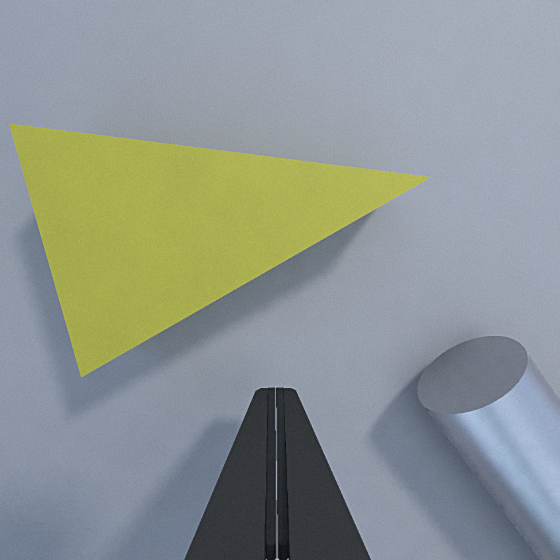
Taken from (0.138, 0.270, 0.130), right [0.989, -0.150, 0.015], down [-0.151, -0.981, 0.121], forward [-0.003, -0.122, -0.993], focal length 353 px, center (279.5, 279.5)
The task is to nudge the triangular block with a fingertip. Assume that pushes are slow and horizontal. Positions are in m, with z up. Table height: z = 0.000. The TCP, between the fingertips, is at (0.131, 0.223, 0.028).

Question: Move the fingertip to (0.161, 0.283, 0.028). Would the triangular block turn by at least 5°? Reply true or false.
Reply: true

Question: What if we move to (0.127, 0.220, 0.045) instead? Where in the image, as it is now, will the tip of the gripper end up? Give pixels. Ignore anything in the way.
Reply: (260, 437)

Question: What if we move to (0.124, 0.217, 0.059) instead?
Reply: (247, 486)
